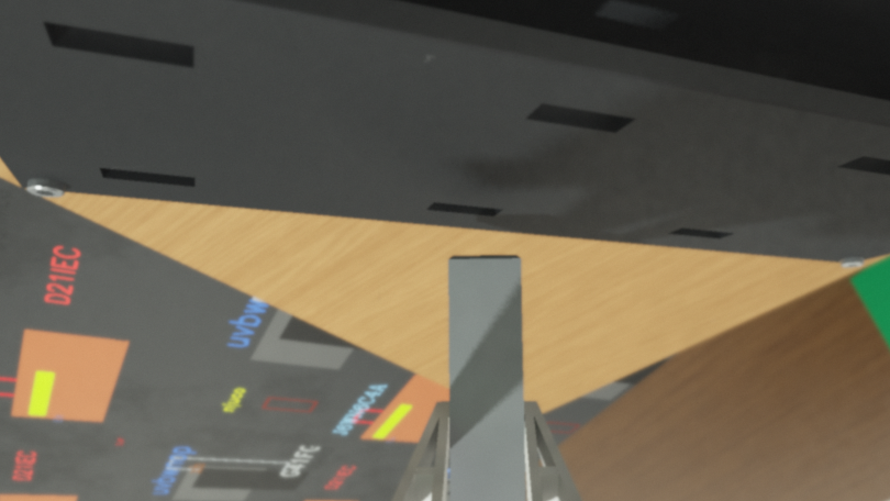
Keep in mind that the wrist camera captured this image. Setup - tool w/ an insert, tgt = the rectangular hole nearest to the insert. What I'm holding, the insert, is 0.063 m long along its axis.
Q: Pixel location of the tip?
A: (484, 256)

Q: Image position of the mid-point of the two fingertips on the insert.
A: (486, 410)

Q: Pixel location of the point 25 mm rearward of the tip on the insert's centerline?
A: (486, 365)

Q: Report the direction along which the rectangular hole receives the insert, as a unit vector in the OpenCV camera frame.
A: [-0.01, -0.98, 0.22]

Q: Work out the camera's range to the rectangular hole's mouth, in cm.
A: 16.9 cm

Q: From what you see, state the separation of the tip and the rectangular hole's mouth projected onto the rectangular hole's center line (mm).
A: 10.7

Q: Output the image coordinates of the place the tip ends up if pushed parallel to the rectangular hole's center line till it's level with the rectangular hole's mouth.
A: (484, 211)

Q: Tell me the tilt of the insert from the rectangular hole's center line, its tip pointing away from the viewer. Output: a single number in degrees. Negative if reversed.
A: -6

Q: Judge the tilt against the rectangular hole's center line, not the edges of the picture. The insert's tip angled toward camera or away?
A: toward

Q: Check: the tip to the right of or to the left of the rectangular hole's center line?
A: Right

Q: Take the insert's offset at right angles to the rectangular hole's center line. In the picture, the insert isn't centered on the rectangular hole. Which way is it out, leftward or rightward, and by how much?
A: Rightward, 4.6 mm

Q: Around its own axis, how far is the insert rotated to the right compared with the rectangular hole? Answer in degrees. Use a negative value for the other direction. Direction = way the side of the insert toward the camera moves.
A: -21

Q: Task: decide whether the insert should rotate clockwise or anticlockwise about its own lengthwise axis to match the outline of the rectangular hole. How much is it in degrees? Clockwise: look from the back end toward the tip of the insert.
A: 21° clockwise

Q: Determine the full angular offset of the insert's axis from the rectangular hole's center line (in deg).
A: 6
